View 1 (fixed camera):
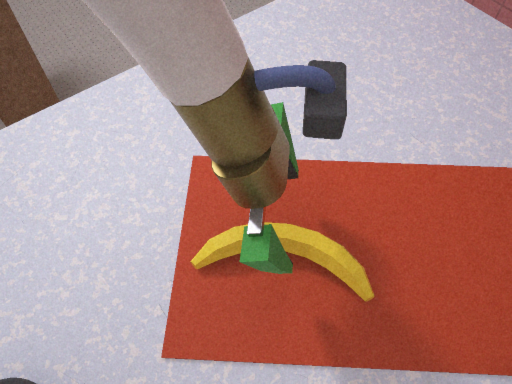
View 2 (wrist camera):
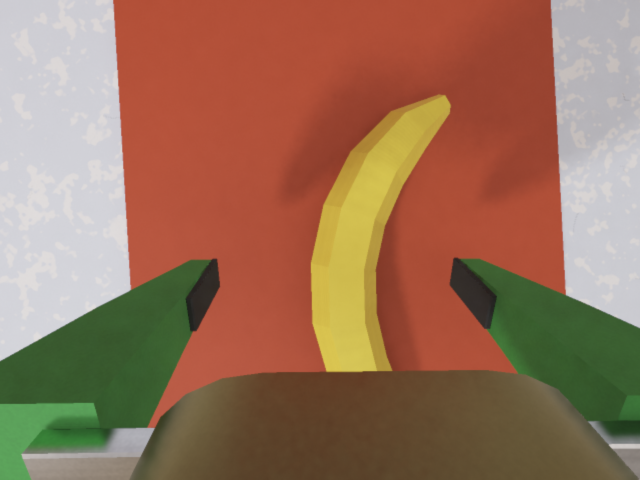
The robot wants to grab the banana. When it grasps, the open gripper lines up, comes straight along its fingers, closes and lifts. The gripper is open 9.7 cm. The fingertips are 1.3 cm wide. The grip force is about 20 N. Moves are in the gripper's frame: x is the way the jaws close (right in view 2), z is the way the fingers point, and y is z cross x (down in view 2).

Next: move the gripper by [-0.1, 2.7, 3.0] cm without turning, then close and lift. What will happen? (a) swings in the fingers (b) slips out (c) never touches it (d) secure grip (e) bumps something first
d

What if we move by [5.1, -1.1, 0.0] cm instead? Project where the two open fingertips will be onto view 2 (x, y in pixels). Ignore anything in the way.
[341, 247] and [576, 246]

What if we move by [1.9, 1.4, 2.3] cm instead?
[273, 277] and [468, 276]
